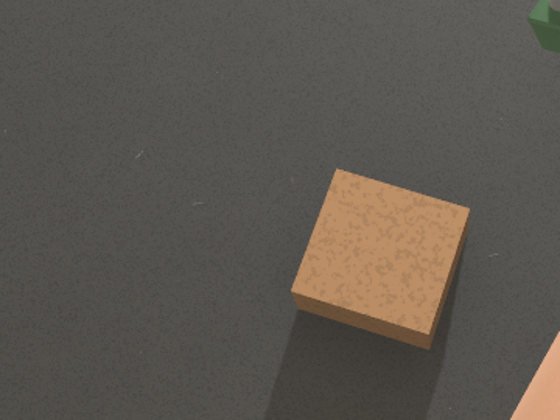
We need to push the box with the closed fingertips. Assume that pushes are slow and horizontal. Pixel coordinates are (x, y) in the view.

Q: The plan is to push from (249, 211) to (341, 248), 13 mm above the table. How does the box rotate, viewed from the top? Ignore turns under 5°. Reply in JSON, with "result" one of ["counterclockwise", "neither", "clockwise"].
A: {"result": "neither"}
